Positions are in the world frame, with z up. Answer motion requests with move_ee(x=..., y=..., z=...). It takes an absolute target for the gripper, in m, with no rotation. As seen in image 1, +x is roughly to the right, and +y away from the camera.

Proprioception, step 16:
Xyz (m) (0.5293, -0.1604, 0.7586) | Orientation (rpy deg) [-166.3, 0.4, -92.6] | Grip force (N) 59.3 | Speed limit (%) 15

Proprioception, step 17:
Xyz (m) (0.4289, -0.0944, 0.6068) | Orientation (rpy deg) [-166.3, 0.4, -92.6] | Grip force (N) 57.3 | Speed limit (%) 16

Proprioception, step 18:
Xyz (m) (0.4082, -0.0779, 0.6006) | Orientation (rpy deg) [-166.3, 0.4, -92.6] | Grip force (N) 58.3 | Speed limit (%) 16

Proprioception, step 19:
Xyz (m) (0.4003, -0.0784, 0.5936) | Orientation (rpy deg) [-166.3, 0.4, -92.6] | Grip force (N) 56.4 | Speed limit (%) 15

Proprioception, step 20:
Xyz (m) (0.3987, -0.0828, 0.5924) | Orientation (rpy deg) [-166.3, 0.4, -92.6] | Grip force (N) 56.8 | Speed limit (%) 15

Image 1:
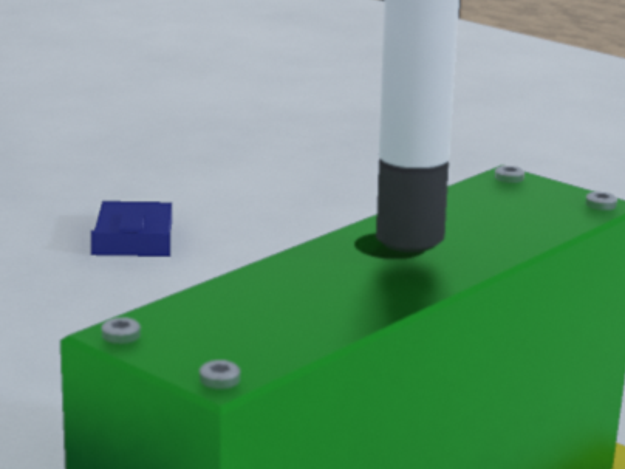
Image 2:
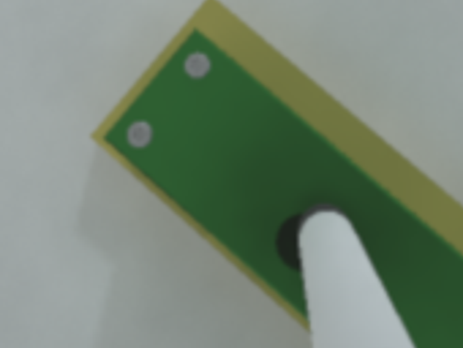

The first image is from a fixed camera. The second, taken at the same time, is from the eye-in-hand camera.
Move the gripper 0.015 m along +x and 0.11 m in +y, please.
move_ee(x=0.4137, y=0.0272, z=0.5924)
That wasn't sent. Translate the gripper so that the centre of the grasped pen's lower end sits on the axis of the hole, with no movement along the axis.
move_ee(x=0.3964, y=-0.0787, z=0.5924)
